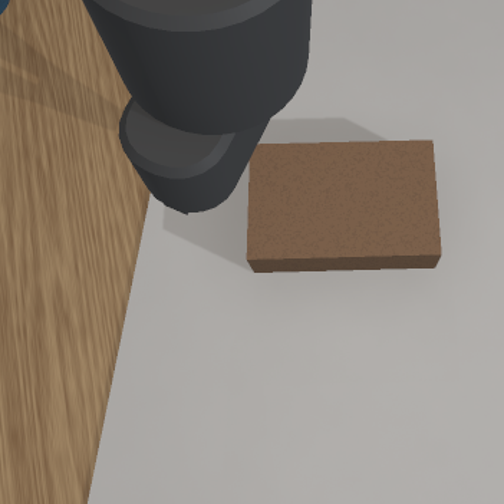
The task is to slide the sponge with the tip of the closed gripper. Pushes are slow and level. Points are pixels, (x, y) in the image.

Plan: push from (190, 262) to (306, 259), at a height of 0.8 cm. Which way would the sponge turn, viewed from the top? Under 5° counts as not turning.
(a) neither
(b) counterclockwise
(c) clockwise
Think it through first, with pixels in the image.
In the image, it goes mostly right.
The center of mass is at (343, 206).
The push's line passes below the center of mass.
Pushing right, below the center of mass, turns it counterclockwise.
Answer: b
